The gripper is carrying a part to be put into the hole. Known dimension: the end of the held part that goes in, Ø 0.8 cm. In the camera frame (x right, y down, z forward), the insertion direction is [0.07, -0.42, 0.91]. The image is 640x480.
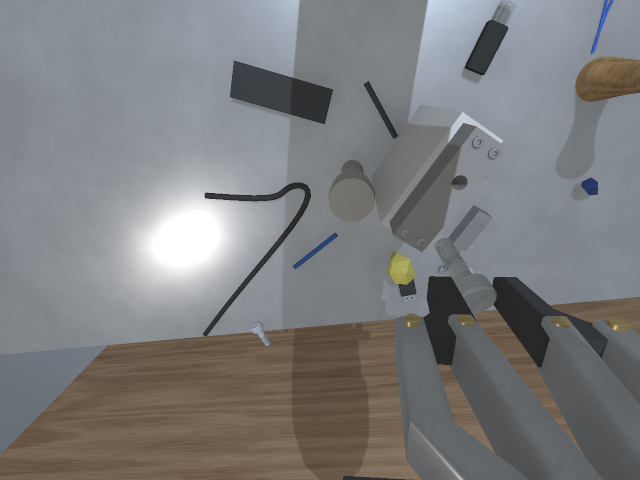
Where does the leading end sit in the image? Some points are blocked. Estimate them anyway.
[442, 244]
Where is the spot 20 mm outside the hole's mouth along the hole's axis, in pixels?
[472, 193]
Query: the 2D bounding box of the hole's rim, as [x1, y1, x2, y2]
[451, 175, 467, 190]
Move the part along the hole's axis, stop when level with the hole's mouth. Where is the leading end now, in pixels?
[424, 213]
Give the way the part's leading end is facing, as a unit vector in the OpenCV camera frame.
[-0.08, -0.61, 0.79]
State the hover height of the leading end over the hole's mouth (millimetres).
40.3
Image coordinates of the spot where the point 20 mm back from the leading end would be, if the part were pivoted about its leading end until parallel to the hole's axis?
[456, 266]
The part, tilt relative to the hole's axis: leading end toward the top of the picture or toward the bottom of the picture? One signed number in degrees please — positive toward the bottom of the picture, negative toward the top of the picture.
-13
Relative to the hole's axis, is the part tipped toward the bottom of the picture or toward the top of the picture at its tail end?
Down
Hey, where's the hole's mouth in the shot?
[459, 182]
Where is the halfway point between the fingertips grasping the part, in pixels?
[470, 288]
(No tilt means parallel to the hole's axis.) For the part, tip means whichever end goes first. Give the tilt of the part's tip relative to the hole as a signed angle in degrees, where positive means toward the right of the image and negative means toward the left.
-9°
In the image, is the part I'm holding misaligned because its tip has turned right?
No
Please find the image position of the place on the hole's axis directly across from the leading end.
[489, 207]
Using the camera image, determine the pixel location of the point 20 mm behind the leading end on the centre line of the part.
[461, 275]
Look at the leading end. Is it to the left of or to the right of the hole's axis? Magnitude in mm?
16.5 mm left
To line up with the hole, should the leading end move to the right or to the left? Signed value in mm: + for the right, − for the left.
+16.5
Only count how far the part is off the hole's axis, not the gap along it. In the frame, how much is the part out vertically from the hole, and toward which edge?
17.9 mm, toward the bottom edge
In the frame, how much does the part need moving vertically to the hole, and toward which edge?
17.9 mm, toward the top edge
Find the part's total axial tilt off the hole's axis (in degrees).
15
